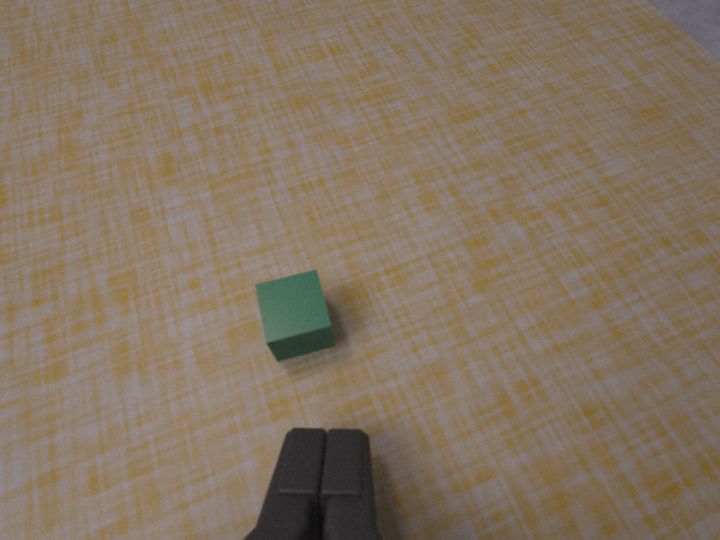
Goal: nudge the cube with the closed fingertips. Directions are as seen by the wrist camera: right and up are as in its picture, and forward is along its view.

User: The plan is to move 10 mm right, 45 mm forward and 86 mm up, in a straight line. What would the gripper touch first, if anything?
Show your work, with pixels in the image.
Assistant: Path of the gripper's tip: (327, 457) to (362, 183)
Height above the table: 11 mm to 11 mm
After 28 mm, a finger hits the cube at (310, 331).
Answer: The cube
